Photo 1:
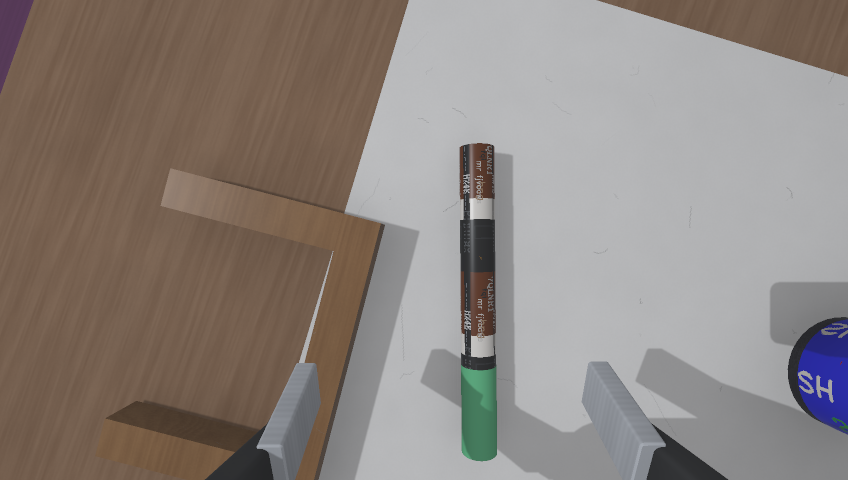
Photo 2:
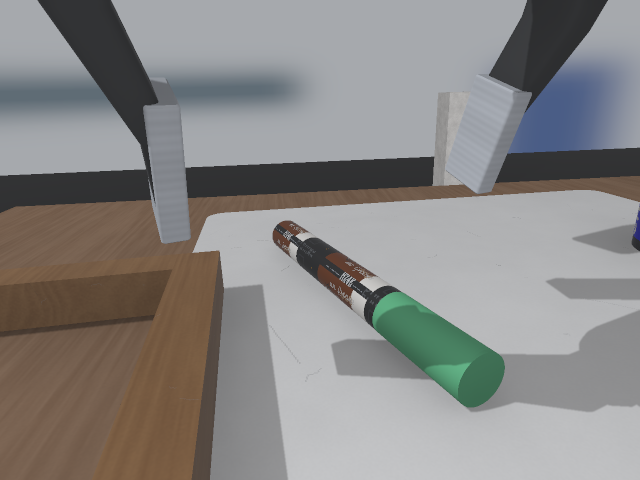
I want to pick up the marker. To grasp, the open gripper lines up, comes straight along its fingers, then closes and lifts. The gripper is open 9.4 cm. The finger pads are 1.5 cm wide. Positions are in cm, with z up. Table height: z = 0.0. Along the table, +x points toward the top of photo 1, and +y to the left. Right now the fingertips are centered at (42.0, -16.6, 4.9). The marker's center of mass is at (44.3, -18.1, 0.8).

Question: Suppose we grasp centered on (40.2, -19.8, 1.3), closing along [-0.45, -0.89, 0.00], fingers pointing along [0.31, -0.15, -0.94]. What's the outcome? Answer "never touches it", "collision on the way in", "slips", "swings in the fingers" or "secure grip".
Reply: slips
